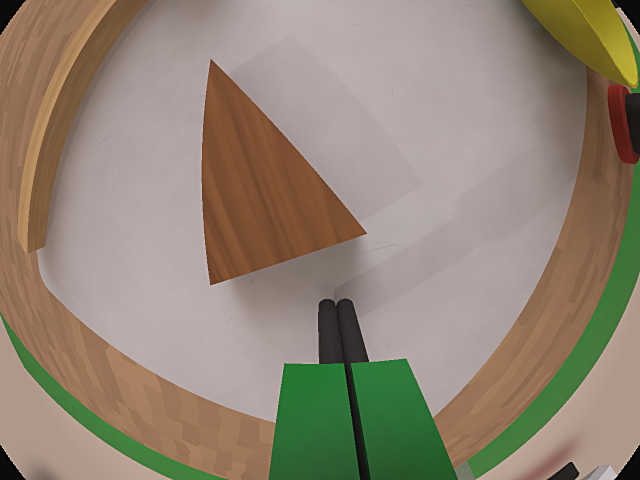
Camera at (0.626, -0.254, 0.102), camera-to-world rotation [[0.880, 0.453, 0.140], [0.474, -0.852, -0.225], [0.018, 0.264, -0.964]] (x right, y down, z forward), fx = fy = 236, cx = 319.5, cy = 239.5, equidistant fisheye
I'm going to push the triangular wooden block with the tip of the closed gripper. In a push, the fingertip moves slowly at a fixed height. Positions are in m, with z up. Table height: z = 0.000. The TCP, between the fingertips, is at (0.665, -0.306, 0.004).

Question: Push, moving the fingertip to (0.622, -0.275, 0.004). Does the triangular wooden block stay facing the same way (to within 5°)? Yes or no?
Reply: Yes

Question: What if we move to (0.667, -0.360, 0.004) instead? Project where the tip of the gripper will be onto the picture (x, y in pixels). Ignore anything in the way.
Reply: (292, 379)
